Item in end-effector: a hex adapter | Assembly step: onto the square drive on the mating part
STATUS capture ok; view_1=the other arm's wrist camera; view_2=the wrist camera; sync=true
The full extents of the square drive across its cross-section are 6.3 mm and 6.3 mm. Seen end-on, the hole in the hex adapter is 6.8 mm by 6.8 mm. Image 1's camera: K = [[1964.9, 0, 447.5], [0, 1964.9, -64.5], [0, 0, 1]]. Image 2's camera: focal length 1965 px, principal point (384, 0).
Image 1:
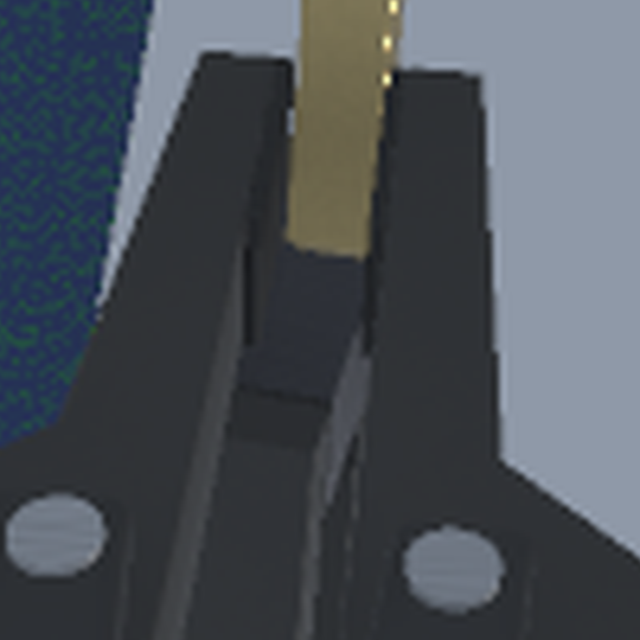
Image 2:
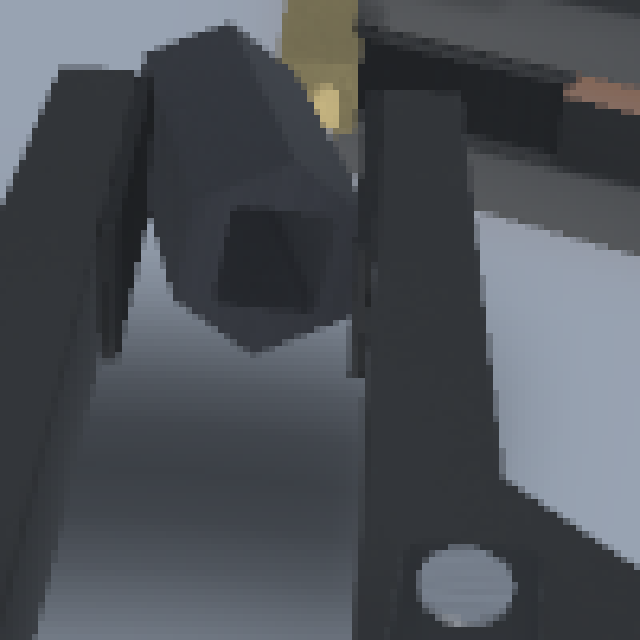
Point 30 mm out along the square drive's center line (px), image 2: (287, 370)
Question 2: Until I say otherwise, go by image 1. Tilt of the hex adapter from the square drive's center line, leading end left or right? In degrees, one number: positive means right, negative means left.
13.7
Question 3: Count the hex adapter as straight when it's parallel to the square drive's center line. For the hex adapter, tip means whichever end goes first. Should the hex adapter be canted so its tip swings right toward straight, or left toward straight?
Left
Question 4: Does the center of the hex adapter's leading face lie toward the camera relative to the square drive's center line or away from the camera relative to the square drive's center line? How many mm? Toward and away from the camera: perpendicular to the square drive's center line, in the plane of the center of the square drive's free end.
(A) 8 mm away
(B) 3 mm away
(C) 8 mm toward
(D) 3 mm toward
A
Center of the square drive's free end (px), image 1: (335, 240)
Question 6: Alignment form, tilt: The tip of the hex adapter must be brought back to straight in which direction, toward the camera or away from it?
The tip must be brought back 12.2° toward the camera.
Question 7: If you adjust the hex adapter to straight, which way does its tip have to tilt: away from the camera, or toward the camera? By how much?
Toward the camera, 12.2 degrees
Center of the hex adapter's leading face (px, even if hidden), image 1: (340, 211)
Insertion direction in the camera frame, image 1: [0.09, -0.92, -0.38]
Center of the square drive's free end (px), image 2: (314, 106)
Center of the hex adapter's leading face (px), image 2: (211, 103)
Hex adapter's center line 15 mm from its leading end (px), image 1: (281, 385)
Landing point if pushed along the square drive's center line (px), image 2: (214, 88)
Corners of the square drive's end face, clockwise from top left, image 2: (282, 75), (350, 80), (347, 137), (279, 132)
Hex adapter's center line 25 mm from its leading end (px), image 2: (270, 249)
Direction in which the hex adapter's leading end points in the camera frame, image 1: [0.32, -0.93, -0.16]
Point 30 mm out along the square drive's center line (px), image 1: (309, 568)
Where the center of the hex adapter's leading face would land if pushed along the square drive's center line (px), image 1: (342, 188)
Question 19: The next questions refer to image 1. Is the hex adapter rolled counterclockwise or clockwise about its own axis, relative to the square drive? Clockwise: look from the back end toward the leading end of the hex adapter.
Clockwise
